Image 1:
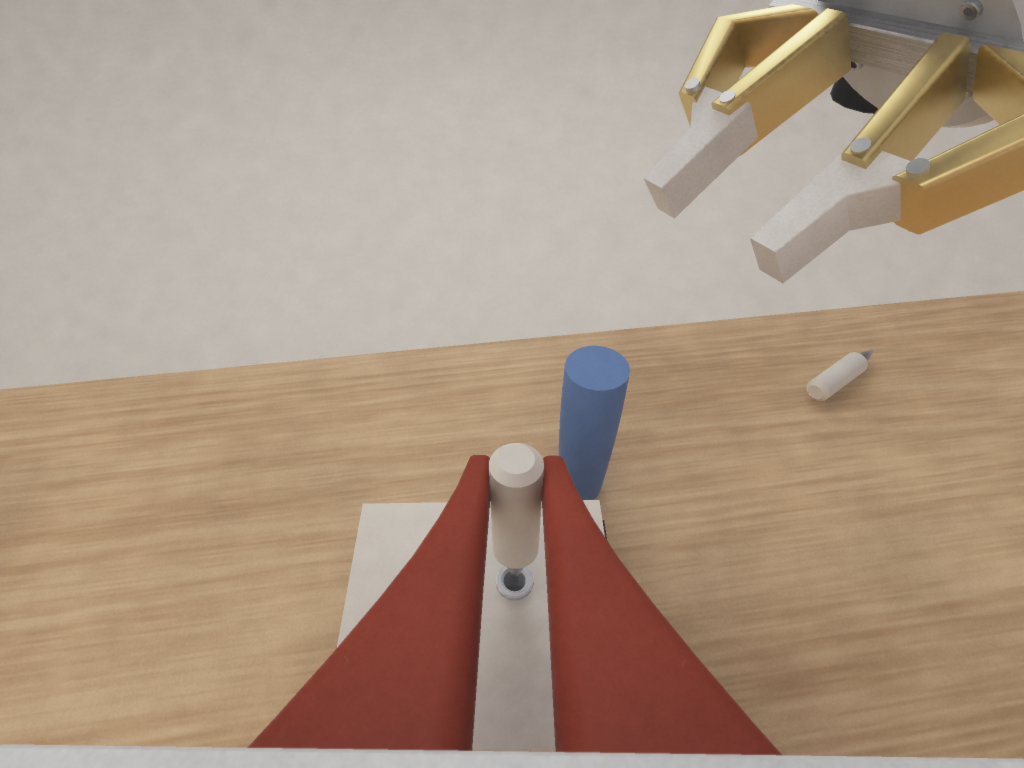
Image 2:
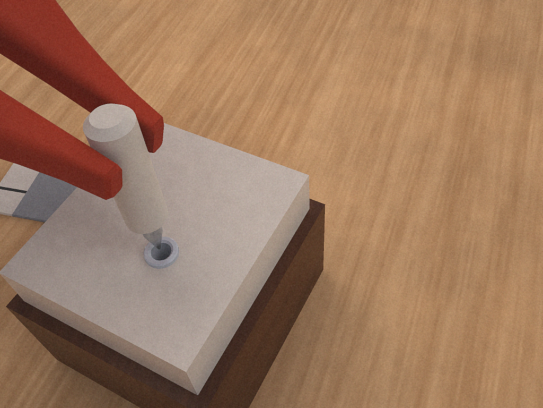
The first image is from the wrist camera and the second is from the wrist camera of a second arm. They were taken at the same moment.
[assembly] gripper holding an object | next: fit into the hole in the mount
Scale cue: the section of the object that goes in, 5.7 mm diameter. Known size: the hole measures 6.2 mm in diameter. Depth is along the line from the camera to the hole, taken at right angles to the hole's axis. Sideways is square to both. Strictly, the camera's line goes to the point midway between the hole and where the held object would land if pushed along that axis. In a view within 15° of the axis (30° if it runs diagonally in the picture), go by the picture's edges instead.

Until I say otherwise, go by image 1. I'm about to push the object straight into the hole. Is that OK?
Yes. It's lined up and straight, so guide it straight in.
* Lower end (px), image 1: (515, 576)
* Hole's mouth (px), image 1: (514, 579)
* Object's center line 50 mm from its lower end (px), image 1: (516, 468)
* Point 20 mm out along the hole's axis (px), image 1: (515, 542)
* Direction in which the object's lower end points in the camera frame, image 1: [0.00, 0.70, 0.71]
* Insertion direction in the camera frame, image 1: [-0.01, 0.70, 0.71]
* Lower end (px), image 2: (159, 248)
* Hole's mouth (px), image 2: (160, 250)
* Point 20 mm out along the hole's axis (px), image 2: (144, 210)
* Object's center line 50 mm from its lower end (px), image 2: (111, 126)
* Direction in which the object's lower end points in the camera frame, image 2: [0.06, 0.61, 0.79]
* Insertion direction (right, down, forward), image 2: [0.06, 0.60, 0.79]
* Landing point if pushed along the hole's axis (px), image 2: (160, 250)
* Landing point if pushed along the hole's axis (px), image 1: (515, 579)
